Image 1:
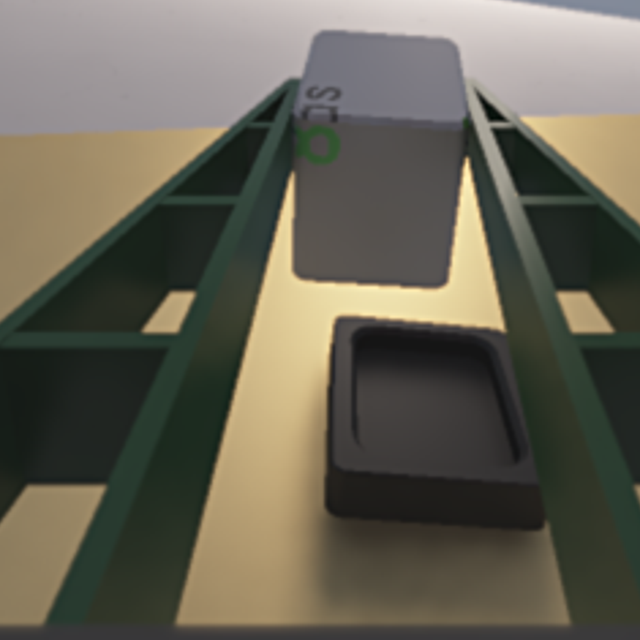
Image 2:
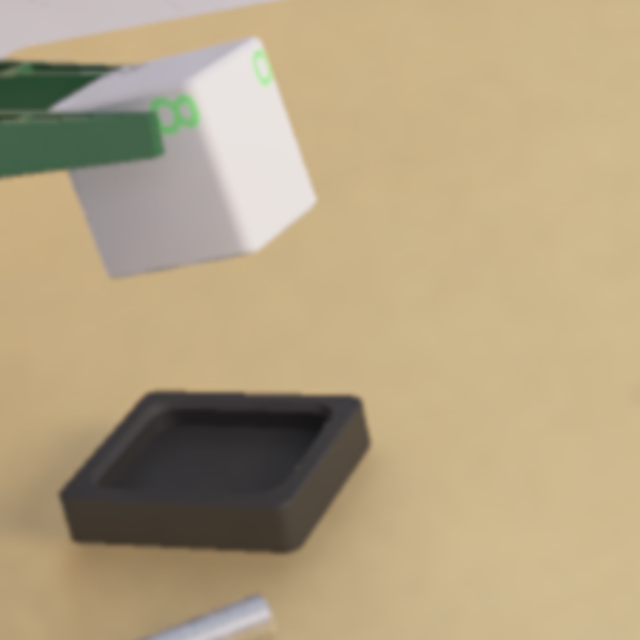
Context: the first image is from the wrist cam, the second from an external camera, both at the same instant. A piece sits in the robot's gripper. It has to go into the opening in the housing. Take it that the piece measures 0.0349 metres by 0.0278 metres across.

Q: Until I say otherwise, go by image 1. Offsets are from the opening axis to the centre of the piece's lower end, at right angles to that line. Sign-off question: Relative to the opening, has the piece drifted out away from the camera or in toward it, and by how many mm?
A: In toward the camera, 2 mm
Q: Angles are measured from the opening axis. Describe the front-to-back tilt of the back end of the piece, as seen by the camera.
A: Leaning toward the camera
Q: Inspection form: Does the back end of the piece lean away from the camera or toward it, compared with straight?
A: The back end leans 12° toward the camera.
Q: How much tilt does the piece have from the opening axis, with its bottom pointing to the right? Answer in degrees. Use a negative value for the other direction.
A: +3
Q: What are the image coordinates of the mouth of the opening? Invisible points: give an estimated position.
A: (432, 387)
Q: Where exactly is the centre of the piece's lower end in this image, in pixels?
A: (373, 227)
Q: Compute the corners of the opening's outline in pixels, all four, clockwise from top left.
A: (355, 326), (488, 338), (527, 463), (359, 450)
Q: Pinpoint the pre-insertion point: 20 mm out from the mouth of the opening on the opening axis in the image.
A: (448, 303)
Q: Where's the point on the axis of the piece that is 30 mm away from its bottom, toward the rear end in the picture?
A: (383, 89)
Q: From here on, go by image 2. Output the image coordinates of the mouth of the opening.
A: (212, 444)
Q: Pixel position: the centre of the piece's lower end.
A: (213, 241)
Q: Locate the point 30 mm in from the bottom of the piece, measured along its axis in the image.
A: (158, 92)
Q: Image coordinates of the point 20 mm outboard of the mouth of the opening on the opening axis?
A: (190, 352)
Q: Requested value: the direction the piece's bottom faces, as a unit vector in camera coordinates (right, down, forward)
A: [0.30, 0.89, 0.36]
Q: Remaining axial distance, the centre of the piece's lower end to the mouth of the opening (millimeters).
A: 35 mm
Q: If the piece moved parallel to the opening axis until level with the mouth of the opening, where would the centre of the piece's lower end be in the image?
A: (250, 400)
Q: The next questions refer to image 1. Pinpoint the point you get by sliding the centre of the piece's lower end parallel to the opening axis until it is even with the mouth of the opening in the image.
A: (350, 378)
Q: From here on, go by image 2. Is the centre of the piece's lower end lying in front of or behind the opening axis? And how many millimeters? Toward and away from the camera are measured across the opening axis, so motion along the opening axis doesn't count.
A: Behind, 15 mm
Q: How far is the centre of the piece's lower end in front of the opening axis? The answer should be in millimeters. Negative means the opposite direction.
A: -15
